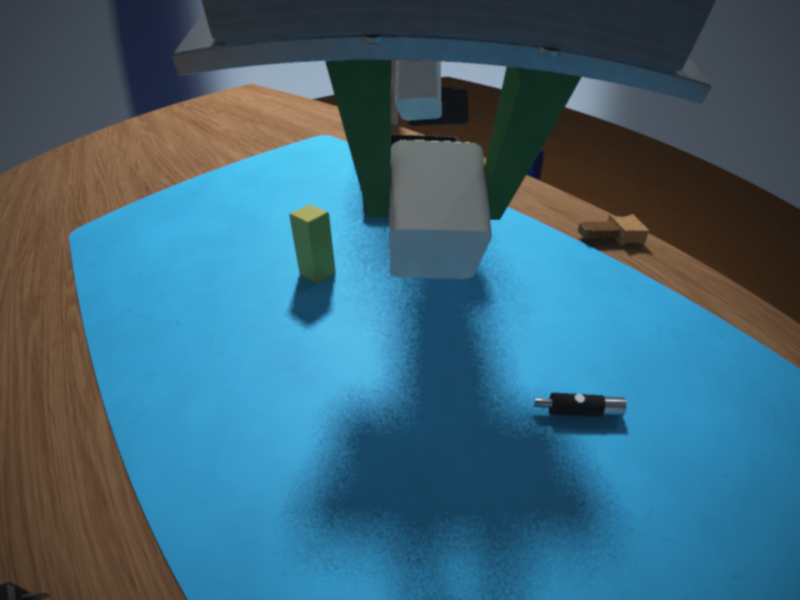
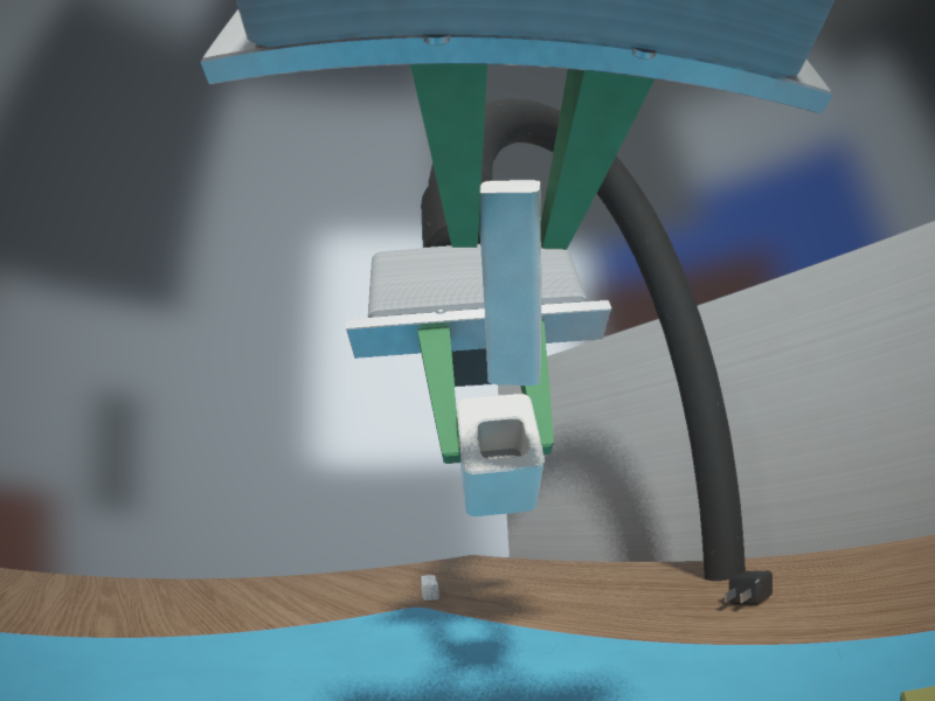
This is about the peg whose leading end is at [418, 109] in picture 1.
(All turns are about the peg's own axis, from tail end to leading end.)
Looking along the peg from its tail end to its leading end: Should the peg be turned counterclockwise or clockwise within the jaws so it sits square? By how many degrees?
Counterclockwise, 10°
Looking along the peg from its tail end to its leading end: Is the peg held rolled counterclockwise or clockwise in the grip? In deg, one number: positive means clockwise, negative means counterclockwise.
10
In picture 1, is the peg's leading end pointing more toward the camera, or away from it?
Toward
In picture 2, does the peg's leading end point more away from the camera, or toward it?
Away
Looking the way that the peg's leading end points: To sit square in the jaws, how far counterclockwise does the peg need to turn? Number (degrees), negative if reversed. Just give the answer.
10
